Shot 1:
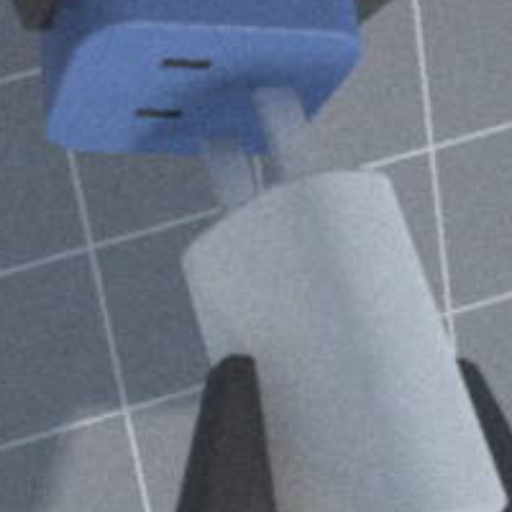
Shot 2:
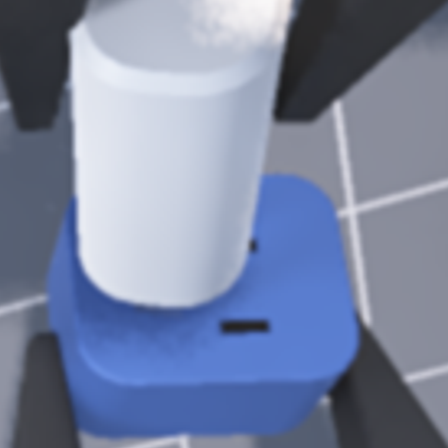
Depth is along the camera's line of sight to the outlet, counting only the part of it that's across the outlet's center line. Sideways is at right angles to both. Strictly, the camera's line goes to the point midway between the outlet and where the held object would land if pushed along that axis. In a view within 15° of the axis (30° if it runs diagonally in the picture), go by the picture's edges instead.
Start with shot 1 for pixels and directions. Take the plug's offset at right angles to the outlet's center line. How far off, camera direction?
5.4 mm too far from the camera.

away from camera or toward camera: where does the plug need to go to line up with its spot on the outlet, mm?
toward camera, 5.4 mm

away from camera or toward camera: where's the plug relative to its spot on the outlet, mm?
away from camera, 5.4 mm

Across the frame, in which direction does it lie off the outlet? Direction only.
right

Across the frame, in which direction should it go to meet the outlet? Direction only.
left

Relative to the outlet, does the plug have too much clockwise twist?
Yes.

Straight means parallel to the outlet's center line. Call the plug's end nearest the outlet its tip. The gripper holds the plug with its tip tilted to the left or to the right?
The tip is tilted to the left.

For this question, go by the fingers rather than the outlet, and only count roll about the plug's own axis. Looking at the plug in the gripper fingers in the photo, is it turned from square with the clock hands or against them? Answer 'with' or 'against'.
with

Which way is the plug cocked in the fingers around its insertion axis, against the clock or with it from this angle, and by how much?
With the clock, 15°

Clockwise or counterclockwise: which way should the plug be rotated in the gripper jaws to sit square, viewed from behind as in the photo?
Counterclockwise

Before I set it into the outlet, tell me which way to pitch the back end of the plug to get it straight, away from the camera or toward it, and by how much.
Toward the camera by 4°

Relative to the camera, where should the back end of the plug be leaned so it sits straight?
Toward the camera
